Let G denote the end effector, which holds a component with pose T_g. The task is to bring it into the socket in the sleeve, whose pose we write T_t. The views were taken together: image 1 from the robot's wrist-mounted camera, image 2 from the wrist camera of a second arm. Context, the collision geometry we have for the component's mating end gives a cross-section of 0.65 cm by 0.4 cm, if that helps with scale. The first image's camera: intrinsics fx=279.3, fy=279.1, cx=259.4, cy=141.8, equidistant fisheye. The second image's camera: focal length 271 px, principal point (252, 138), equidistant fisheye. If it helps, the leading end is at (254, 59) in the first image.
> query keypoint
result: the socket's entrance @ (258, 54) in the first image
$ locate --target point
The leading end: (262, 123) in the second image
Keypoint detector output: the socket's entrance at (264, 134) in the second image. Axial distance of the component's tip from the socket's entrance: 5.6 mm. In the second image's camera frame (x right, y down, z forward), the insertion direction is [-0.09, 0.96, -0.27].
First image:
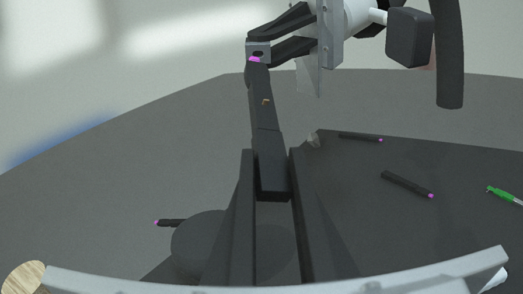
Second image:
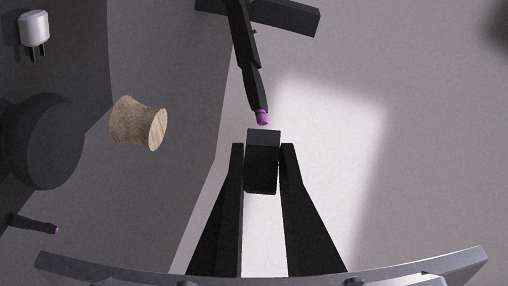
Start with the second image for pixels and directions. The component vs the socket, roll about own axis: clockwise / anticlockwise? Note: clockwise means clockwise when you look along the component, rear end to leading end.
Clockwise
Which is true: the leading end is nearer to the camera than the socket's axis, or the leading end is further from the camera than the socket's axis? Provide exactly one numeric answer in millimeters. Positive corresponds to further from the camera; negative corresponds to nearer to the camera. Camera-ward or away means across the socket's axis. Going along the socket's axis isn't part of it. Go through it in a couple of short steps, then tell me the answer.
The second image: leading end at (262, 123), socket at (264, 134)
The first image: leading end at (254, 59), socket at (258, 54)
Let g be the gap along the axis, d the offset away from the second image's camera, and s the offset to the right in the second image
s ≈ -1.3 mm
In the second image it looks 4.7 mm out along the axis: 0.96 g - 0.29 d = 4.7
In the first image it looks -2.4 mm across the axis (right is positive): -1.0 d - 0.07 s = -2.4
Solving: g = 5.6 mm, d = 2.5 mm
Final answer: +2.5
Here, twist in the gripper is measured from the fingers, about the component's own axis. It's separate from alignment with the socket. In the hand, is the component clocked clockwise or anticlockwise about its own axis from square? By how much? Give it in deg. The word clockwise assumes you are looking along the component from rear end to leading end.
Clockwise, 17 degrees
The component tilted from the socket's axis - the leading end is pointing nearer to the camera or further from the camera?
Further
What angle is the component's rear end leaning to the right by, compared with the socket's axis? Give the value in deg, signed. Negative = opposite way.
-17
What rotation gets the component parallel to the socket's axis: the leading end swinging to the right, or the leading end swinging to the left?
Left
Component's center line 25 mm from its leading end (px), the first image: (258, 84)
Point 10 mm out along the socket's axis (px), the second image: (266, 112)
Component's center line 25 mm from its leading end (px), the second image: (251, 72)
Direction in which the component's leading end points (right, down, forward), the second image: [0.20, 0.96, -0.22]
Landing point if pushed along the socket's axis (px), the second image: (261, 136)
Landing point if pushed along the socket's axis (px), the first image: (254, 56)
